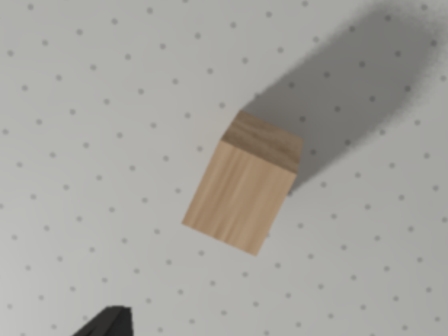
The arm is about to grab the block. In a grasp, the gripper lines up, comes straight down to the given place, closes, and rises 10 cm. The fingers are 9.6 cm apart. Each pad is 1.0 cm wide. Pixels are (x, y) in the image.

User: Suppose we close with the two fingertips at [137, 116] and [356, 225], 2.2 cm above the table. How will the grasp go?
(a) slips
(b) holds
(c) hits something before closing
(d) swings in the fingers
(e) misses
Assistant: b
